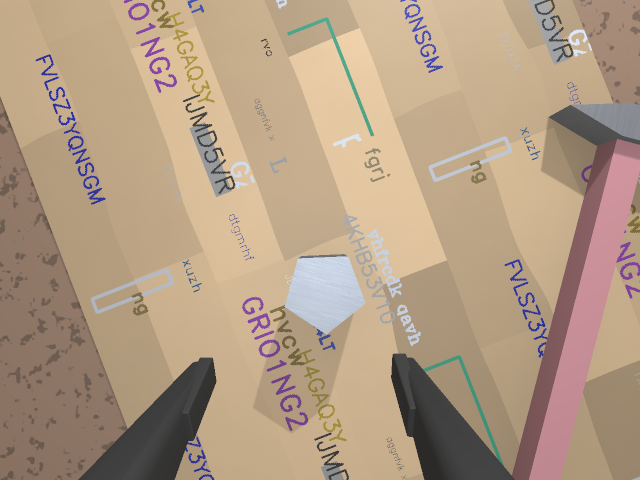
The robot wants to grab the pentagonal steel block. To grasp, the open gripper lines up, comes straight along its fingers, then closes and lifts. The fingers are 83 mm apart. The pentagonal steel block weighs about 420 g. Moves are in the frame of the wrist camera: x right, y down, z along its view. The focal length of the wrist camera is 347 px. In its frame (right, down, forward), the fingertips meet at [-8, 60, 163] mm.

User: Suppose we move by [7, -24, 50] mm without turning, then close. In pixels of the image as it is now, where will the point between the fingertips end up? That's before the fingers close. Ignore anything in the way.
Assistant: [318, 298]

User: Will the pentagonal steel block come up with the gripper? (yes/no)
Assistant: yes

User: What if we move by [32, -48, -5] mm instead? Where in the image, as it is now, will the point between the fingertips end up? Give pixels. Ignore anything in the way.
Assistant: [373, 266]

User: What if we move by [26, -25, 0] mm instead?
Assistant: [358, 314]

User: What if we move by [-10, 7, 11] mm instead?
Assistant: [284, 374]
